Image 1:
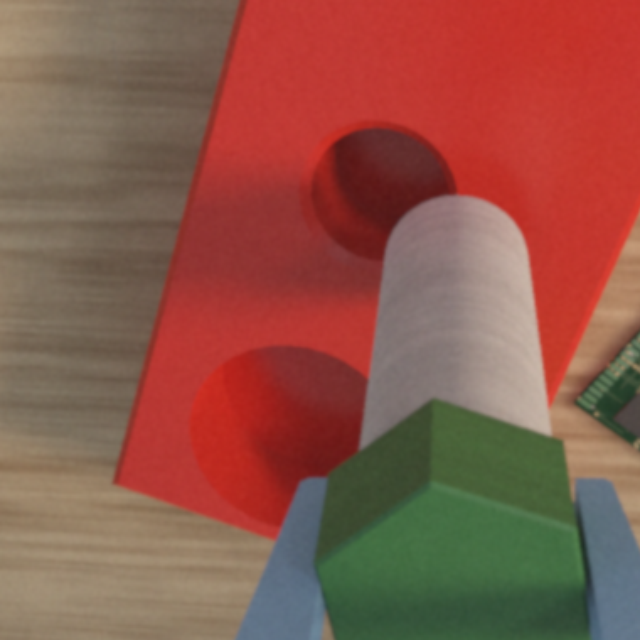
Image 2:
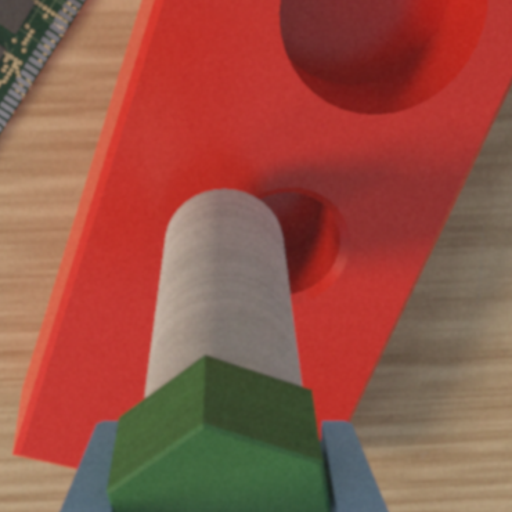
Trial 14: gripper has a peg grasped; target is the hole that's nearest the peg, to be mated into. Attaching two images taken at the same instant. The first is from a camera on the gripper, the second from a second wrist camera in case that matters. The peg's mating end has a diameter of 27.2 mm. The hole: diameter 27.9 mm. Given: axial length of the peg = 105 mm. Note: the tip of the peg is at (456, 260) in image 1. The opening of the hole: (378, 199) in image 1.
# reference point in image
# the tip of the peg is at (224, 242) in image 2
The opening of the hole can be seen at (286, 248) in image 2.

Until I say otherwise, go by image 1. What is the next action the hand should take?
Swing the peg's back end 5 deg left, pivoting on its leading end. Move the peg 18.2 mm left and 1.6 mm toward the camera. Then slide it straight in.
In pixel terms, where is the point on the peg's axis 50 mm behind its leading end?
(456, 385)
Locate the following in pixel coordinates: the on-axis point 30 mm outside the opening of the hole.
(352, 256)
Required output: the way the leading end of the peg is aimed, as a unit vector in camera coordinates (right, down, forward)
[0.00, -0.47, 0.88]
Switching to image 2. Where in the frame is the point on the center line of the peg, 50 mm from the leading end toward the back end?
(224, 344)
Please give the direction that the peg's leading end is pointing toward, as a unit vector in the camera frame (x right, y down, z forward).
[0.00, -0.47, 0.88]
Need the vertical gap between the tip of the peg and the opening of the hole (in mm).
12.0 mm
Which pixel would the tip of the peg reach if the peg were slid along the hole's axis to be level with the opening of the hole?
(219, 222)
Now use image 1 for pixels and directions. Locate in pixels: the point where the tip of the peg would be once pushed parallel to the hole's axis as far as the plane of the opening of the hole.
(462, 237)
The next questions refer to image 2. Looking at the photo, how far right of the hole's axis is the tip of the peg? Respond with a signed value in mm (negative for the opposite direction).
-13.8
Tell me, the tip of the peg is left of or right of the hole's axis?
left
